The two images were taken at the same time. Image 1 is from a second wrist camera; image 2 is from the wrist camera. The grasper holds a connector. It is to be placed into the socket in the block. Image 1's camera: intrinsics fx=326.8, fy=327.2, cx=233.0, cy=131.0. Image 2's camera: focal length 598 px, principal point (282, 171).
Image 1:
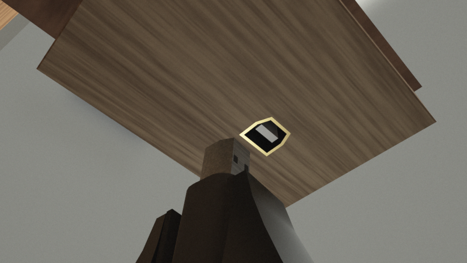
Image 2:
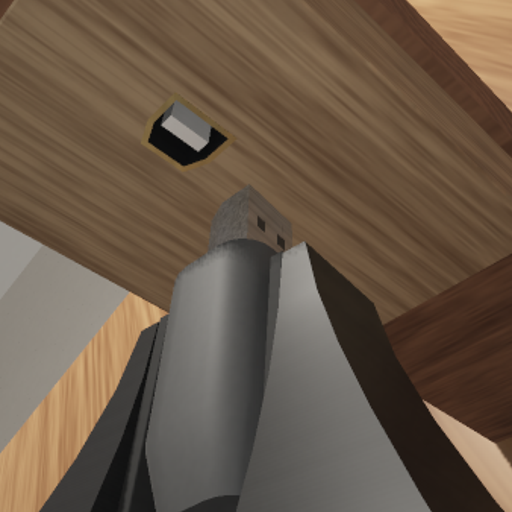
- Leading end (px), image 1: (229, 150)
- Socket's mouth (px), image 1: (266, 135)
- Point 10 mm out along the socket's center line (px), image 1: (268, 162)
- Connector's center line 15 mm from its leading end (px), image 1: (223, 208)
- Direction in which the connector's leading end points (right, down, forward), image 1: [0.07, -0.69, 0.72]
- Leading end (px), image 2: (248, 218)
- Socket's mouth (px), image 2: (184, 137)
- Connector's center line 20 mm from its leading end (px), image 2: (242, 348)
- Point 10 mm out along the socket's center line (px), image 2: (172, 186)
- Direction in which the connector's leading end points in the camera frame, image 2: [-0.02, -0.57, 0.82]
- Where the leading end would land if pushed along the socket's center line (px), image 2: (252, 162)
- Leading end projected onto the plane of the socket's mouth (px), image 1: (231, 121)

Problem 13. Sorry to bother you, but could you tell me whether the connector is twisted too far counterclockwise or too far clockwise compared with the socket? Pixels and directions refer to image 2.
Clockwise

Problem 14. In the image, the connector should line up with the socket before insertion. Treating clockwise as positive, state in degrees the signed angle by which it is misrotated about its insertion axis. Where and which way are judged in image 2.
+6.6°

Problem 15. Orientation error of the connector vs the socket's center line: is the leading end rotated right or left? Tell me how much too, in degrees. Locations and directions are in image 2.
0.7 deg left

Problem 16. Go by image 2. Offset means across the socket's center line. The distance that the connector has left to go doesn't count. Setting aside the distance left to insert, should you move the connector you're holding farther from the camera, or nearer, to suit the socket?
Nearer

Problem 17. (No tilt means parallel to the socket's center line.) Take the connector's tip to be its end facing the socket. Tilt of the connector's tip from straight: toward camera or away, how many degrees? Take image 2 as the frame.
Away, 5.5°

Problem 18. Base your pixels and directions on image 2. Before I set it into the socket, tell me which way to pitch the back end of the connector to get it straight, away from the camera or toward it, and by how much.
Away from the camera by 5.5°

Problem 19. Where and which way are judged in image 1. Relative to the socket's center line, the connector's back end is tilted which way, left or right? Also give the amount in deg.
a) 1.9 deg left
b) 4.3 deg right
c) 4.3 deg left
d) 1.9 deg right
a

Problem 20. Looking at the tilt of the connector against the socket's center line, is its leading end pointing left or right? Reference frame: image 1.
Right
